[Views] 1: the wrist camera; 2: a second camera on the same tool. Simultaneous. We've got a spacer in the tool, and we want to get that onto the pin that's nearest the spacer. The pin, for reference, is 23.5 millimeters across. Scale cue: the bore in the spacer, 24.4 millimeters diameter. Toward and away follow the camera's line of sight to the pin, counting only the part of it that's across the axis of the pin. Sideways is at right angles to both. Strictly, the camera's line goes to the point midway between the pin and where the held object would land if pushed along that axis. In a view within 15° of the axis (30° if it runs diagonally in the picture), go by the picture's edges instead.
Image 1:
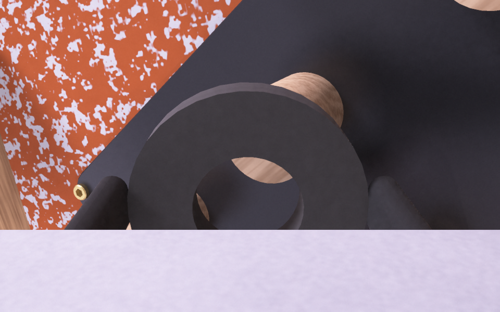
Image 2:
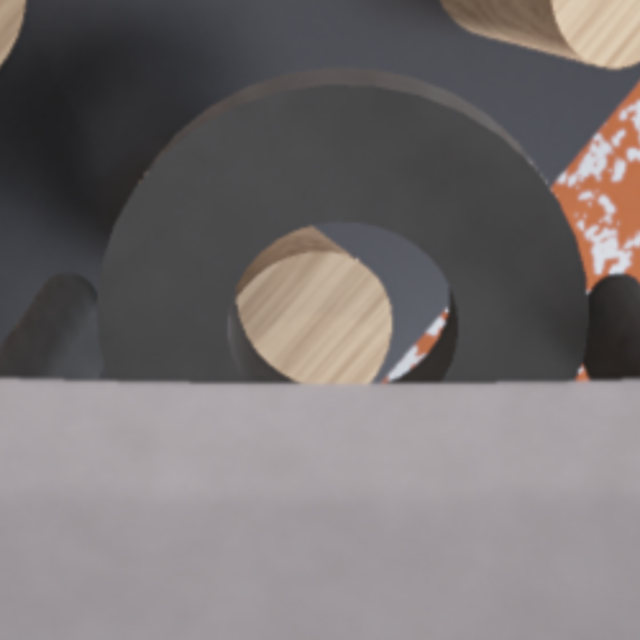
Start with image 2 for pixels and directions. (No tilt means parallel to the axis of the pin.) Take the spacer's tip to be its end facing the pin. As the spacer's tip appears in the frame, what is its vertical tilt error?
Tip tilted up

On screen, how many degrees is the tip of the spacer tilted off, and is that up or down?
17.9°, up

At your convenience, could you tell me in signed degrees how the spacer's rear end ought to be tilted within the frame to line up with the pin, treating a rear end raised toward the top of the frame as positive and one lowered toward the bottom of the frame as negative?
+17.9°

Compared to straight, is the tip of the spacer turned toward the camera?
No

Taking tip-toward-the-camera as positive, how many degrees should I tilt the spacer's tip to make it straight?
16.6 degrees

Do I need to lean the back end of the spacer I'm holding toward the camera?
No.

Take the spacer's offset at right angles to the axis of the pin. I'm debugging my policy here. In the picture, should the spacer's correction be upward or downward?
Downward

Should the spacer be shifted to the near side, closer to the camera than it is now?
No
